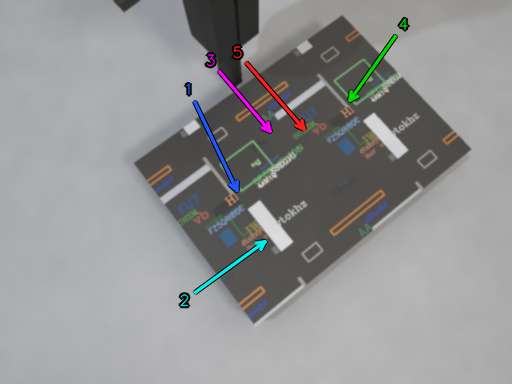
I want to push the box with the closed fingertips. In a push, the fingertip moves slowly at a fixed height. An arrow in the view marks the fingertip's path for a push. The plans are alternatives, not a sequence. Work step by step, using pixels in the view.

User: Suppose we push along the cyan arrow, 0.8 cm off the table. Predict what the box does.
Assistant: Center of mass: [300, 163]
Path: [195, 292] to [264, 241]
Looking along the push, its line passes 2.7 cm right of the center of mass.
Pushing on the right turns it counterclockwise.
Answer: It slides, and turns counterclockwise by about 5° (seen from above).

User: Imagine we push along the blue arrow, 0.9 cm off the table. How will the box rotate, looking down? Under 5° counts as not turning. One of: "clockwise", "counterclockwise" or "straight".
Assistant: Center of mass: [300, 163]
Path: [194, 102] to [236, 190]
Looking along the push, its line passes 4.5 cm right of the center of mass.
Pushing on the right turns it counterclockwise.
Answer: counterclockwise
